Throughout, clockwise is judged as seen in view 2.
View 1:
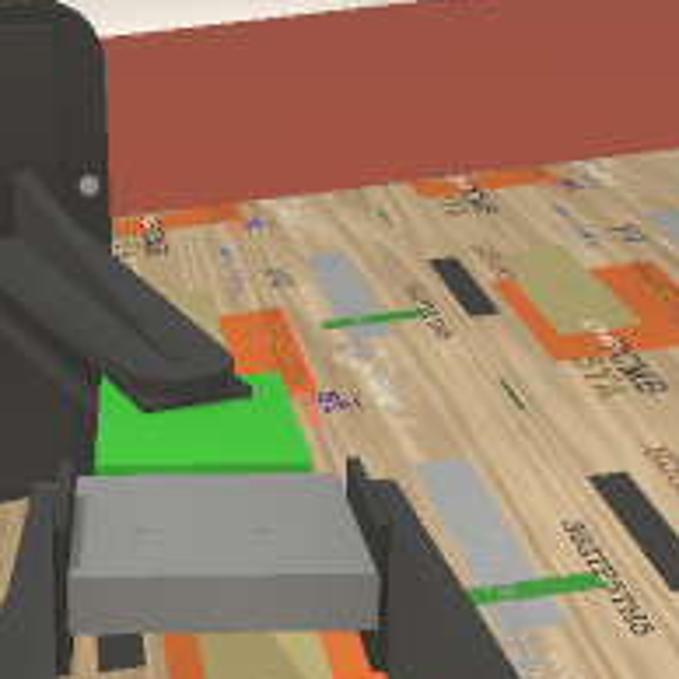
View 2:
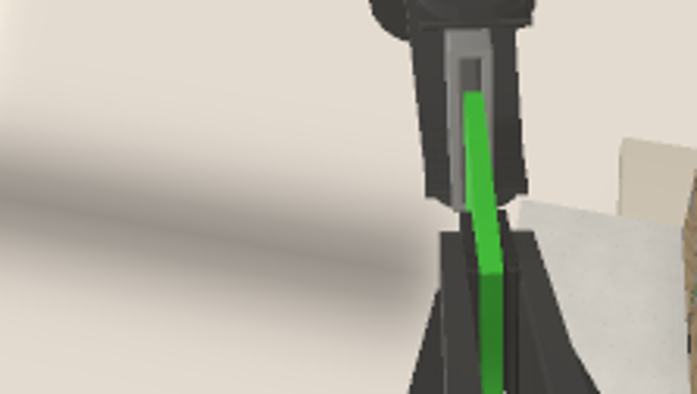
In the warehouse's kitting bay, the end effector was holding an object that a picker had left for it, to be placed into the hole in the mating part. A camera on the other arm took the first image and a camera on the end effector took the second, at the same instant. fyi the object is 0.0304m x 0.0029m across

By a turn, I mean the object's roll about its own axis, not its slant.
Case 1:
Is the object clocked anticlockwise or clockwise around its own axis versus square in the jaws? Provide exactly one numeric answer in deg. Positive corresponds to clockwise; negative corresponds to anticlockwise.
-1
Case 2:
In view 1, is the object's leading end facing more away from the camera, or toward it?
toward
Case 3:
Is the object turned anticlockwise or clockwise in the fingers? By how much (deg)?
anticlockwise, 1°
